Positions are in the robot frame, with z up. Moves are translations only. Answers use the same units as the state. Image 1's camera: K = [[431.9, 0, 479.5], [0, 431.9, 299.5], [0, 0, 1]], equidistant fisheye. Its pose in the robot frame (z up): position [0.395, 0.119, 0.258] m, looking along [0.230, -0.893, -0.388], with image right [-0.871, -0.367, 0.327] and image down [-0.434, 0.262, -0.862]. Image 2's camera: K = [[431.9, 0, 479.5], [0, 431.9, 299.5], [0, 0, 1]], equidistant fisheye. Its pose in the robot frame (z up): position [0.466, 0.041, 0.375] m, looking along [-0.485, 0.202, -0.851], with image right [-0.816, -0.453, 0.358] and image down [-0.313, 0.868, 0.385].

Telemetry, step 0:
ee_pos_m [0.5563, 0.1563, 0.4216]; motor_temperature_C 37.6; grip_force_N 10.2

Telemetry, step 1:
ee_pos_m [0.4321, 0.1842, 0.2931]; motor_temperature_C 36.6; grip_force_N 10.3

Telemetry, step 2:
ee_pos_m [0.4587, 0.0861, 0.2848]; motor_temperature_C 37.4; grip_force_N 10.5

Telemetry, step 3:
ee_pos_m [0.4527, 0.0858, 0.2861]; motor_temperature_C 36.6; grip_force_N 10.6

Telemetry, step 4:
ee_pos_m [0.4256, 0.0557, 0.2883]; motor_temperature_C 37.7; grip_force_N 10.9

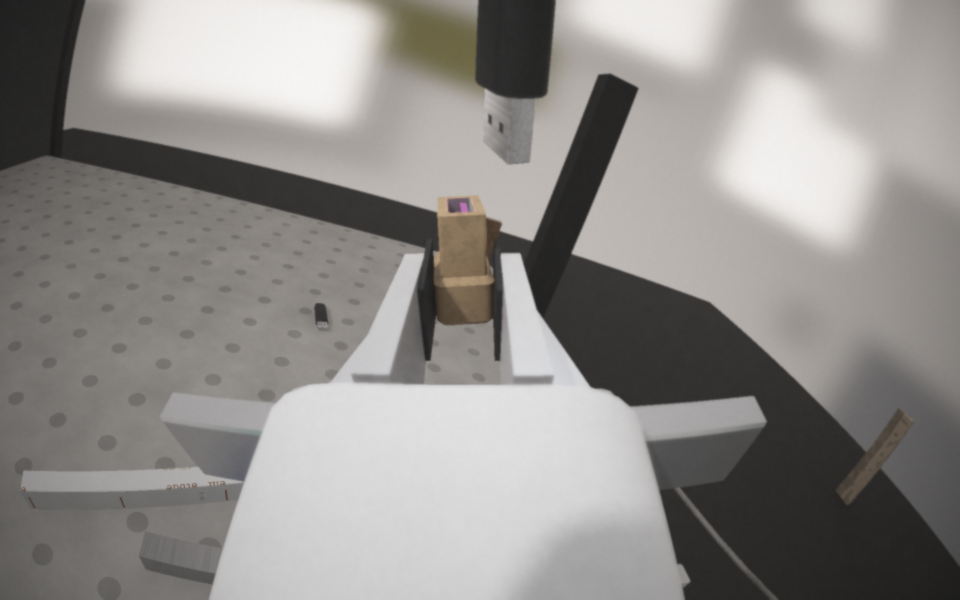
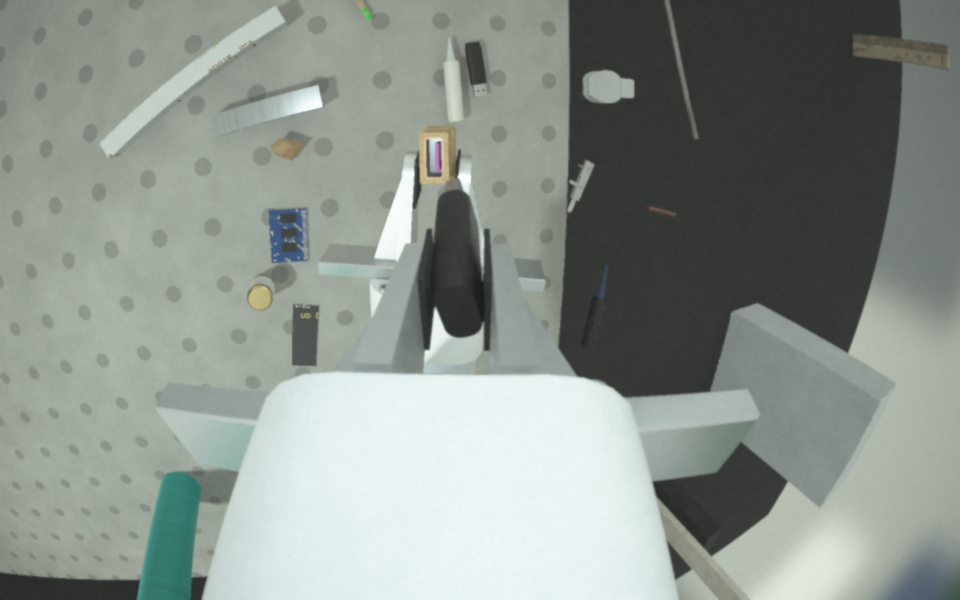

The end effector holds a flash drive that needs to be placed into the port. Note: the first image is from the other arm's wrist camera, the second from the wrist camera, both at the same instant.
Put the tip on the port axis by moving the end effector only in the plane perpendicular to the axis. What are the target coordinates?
[0.4373, 0.0501, 0.2856]
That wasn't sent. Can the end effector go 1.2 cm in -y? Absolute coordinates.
[0.4256, 0.0437, 0.2883]
